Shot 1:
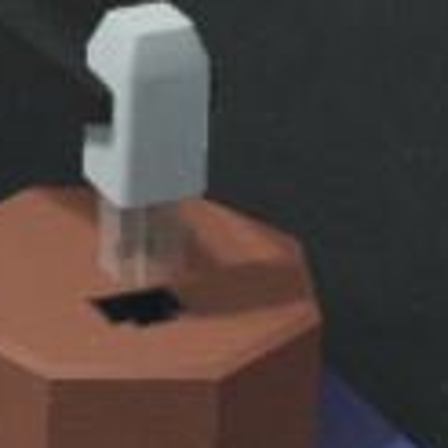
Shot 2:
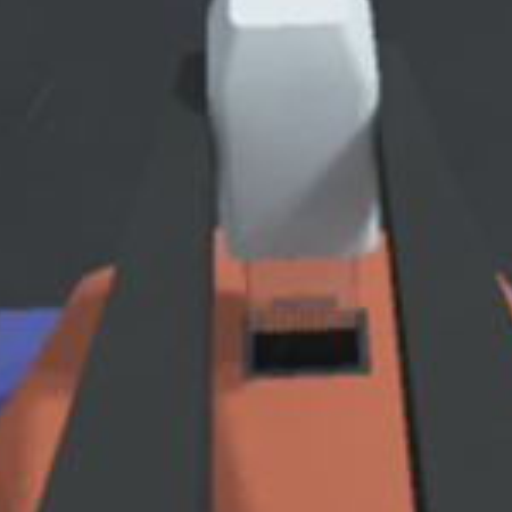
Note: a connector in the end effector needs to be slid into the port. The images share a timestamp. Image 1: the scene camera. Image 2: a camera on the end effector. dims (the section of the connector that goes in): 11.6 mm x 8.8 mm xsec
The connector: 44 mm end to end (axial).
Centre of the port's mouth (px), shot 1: x=138, y=305
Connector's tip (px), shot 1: x=141, y=270
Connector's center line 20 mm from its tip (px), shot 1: x=144, y=156
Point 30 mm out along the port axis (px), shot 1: x=144, y=134
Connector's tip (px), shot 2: x=302, y=307
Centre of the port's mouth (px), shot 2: x=306, y=343
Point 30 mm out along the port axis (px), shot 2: x=296, y=148
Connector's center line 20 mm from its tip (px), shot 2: x=296, y=175
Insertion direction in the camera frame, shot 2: [0.04, 0.80, 0.60]
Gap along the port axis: 6 mm
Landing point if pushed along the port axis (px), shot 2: x=304, y=343
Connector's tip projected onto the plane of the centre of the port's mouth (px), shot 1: x=139, y=304

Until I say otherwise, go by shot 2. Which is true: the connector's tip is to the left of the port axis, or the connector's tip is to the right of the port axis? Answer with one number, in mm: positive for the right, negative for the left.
0
